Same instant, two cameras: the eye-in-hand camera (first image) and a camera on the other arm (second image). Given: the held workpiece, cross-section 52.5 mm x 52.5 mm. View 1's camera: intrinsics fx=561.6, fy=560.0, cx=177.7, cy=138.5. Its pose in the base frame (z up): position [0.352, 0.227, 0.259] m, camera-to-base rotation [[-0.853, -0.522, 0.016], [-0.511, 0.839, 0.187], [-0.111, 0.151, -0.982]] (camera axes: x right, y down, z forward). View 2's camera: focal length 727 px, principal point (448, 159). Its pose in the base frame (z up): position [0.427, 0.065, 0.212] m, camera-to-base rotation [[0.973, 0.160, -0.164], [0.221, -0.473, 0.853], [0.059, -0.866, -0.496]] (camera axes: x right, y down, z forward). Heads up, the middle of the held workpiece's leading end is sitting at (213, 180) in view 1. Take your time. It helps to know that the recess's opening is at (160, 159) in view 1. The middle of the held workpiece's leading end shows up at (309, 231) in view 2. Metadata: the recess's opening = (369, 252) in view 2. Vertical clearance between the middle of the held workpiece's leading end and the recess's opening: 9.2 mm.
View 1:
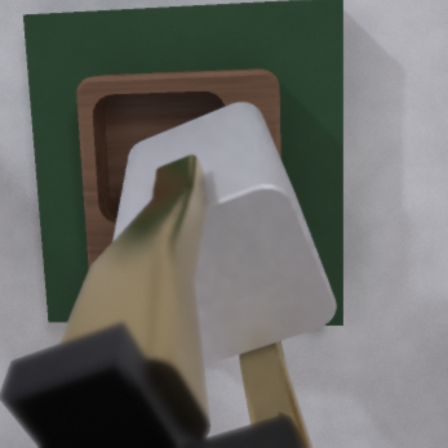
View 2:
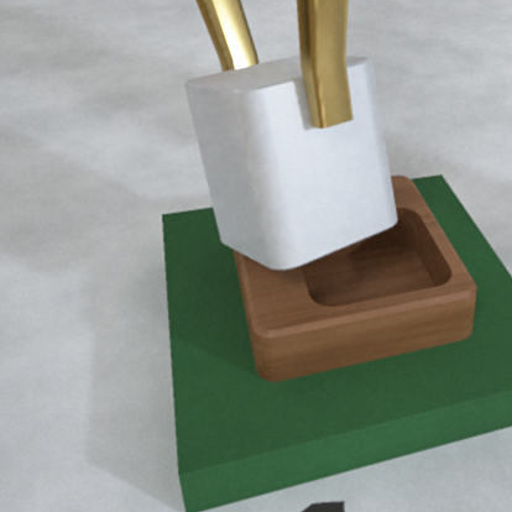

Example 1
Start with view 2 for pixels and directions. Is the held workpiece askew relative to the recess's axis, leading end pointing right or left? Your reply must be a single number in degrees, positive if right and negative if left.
+9
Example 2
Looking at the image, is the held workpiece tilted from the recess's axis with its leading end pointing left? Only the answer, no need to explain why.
No
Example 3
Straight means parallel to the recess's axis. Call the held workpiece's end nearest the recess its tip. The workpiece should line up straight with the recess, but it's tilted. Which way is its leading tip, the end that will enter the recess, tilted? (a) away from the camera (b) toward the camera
b
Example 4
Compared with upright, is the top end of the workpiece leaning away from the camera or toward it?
away
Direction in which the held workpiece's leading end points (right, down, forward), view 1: [0.00, -0.41, 0.91]
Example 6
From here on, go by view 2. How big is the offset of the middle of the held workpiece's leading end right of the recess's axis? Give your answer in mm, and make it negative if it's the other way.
-22.3
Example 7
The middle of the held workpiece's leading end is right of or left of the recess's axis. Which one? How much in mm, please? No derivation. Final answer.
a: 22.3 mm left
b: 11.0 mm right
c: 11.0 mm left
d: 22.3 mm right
a
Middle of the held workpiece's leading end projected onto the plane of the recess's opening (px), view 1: (214, 174)
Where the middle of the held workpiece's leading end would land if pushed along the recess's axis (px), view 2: (310, 251)
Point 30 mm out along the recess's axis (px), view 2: (369, 185)
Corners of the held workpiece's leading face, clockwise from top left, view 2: (217, 240), (330, 198), (403, 222), (281, 274)
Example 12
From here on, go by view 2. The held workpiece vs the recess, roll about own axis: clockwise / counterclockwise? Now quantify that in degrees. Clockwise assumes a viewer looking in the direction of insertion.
Counterclockwise, 21°
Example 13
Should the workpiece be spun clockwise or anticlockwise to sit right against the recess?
clockwise
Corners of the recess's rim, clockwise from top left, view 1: (91, 95), (225, 90), (229, 223), (99, 224)
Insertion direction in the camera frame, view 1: [0.11, -0.15, 0.98]
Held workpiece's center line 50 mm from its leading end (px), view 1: (223, 260)
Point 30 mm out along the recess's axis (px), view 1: (148, 175)
